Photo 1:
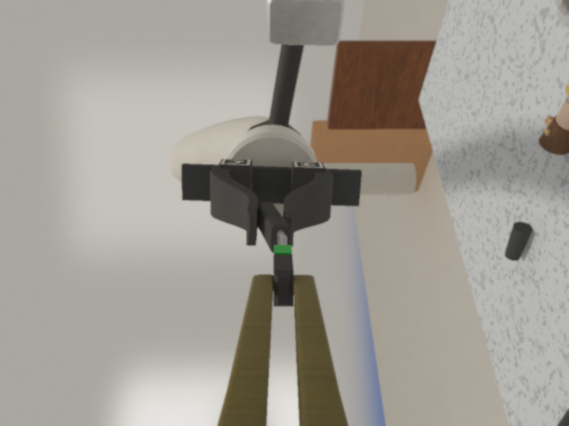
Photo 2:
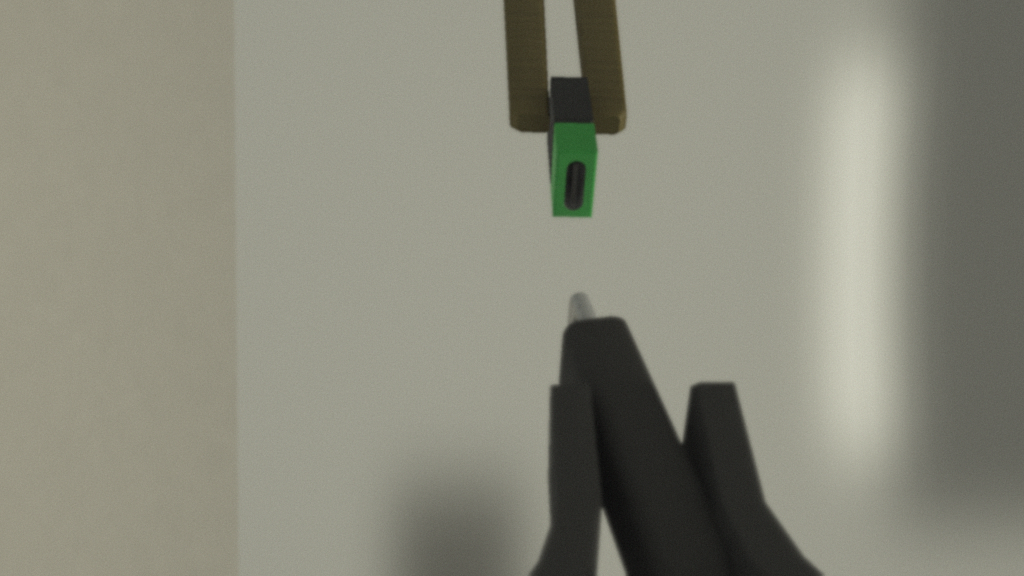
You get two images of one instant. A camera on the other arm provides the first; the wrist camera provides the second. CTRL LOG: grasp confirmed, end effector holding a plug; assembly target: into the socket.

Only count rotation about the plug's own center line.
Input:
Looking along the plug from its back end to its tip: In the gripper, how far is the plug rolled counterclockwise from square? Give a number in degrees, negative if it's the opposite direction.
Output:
-2.3
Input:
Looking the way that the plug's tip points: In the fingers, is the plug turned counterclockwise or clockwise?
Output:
Clockwise
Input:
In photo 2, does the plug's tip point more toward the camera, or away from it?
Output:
Away
